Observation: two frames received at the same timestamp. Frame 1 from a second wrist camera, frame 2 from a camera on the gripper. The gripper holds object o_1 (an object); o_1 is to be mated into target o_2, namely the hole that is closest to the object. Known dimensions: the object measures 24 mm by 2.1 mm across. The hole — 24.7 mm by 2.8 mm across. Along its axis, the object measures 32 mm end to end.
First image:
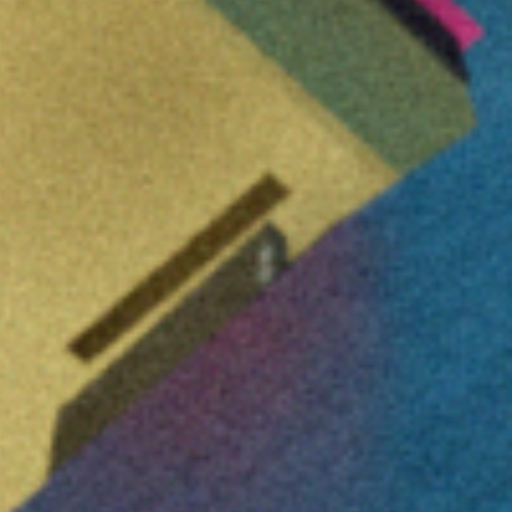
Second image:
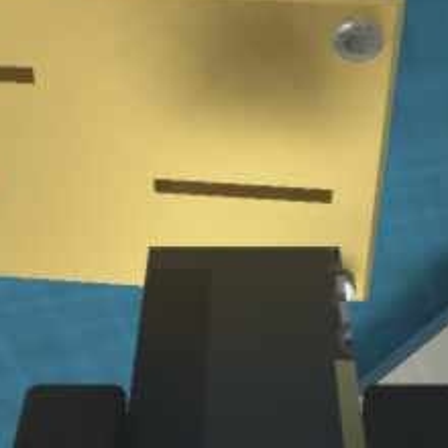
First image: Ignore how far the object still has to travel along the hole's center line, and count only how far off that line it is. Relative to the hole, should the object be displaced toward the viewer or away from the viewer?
Away from the viewer

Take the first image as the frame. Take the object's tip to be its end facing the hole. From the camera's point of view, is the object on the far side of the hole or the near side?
The near side

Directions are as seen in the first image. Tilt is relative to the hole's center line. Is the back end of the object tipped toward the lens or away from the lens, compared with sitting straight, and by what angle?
Toward the lens, 5°

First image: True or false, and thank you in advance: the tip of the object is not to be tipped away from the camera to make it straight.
True
